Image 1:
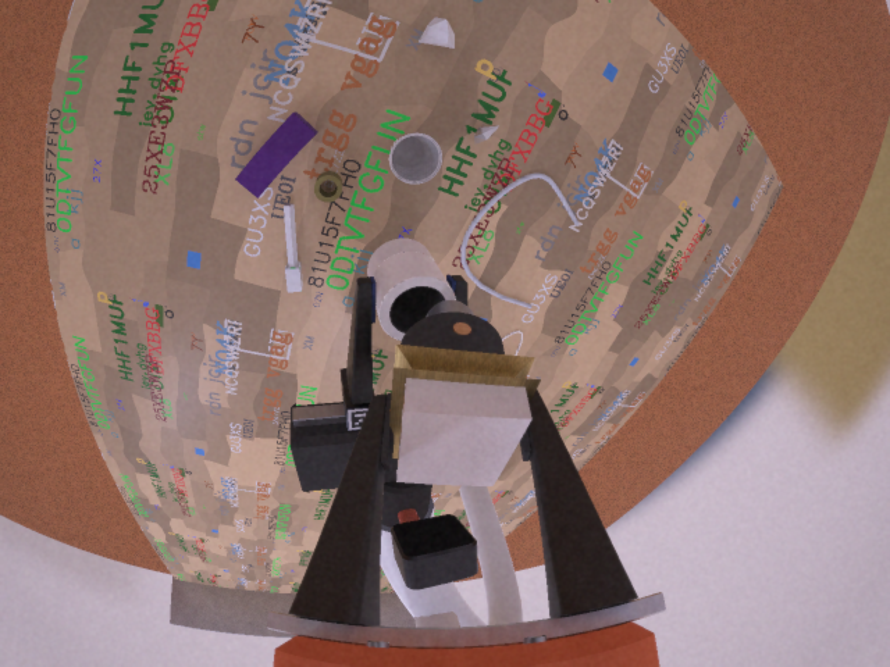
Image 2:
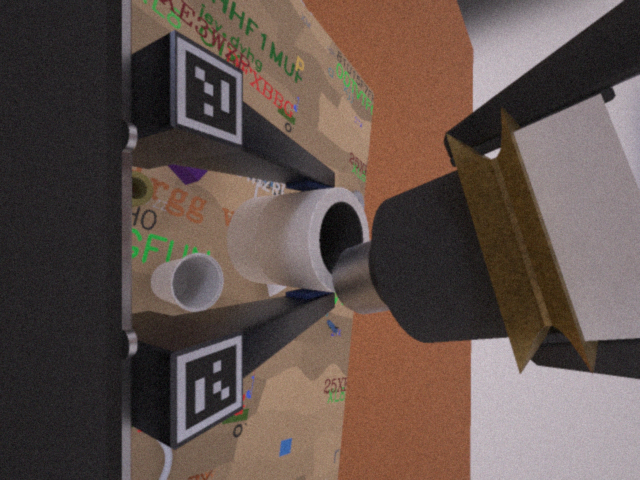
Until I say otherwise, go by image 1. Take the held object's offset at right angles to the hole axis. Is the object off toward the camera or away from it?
away

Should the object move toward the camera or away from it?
toward

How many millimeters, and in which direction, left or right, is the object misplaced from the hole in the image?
12.4 mm, right

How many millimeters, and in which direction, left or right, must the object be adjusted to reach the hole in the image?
12.4 mm, left

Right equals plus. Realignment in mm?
-12.4 mm

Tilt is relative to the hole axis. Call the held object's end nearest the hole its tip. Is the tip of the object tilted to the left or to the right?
The tip is tilted to the right.

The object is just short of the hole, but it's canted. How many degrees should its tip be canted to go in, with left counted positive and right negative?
+16°
